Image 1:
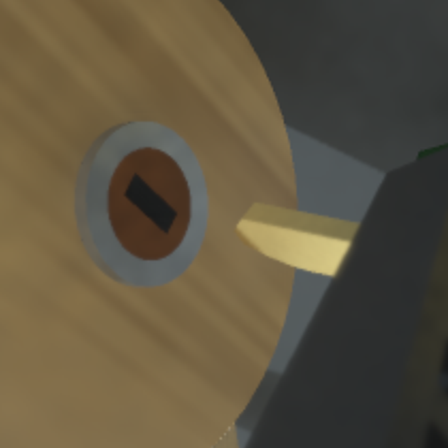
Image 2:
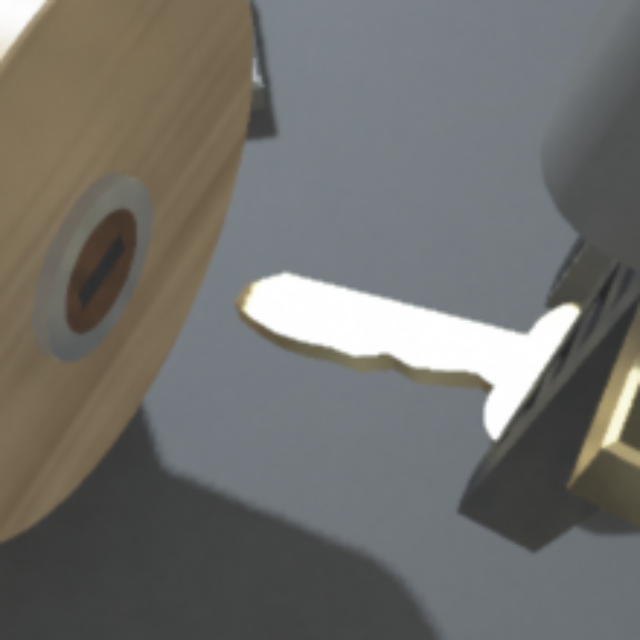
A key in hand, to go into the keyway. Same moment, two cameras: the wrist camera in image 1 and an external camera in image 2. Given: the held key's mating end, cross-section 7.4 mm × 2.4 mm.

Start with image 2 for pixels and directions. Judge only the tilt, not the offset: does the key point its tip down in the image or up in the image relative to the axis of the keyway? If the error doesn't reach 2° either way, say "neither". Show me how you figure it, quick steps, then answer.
Tip at (242, 302)
30 mm back along its center line: (518, 375)
If it were straight, that would be at (523, 416)
The difference has a component of 35.0 px up in the image
At about 10.84 px/mm, that's 35.0 / 10.84 = 3.2 mm
Its tail end leans asin(3.2 / 30) = 6° that way, so its tip points down in the image
Final answer: down
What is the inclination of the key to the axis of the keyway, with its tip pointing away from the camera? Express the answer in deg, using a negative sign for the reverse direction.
10
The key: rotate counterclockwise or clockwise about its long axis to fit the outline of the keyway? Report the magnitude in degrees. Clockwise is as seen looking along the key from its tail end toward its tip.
counterclockwise, 7°
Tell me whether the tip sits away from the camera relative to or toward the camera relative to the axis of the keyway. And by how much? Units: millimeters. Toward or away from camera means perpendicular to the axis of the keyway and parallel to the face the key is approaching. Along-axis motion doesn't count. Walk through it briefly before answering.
Image 2: tip at (242, 302), keyway at (101, 271)
Image 1: tip at (245, 229), keyway at (151, 204)
Let g be the gap along the axis, d the offset away from image 2's camera, and s the offset downward in image 2
s ≈ -2.4 mm
In image 2 it looks 13.6 mm out along the axis: 0.92 g + 0.4 d = 13.6
In image 1 it looks 3.1 mm across the axis (down is positive): -0.99 d + 0.15 s = 3.1
Solving: g = 16.3 mm, d = -3.5 mm
Final answer: toward, 3.5 mm
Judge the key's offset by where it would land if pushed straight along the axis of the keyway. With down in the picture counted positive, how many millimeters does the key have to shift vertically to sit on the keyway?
2.4 mm
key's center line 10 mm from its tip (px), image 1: (311, 244)
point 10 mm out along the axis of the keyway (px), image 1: (217, 202)
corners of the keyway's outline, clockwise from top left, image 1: (134, 172), (177, 212), (166, 234), (123, 194)
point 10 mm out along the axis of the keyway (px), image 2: (188, 306)
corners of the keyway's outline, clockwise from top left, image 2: (120, 231), (124, 249), (82, 311), (77, 293)
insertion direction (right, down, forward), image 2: [-0.90, -0.35, 0.26]
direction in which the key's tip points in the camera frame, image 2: [-0.88, -0.22, 0.42]
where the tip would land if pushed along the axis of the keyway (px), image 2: (97, 243)
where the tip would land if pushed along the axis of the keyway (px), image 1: (134, 231)
